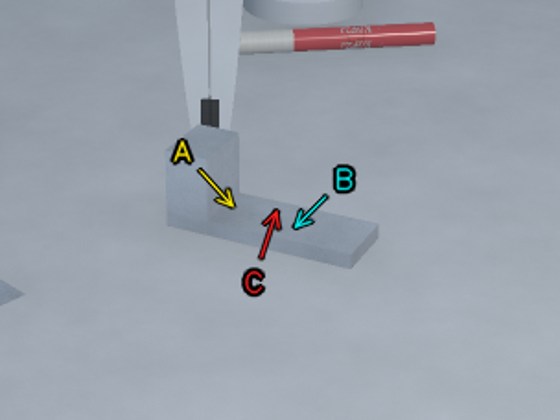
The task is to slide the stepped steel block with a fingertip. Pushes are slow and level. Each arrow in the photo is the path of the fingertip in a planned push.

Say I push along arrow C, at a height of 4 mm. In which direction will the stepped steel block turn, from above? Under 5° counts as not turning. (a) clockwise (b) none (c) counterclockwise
c
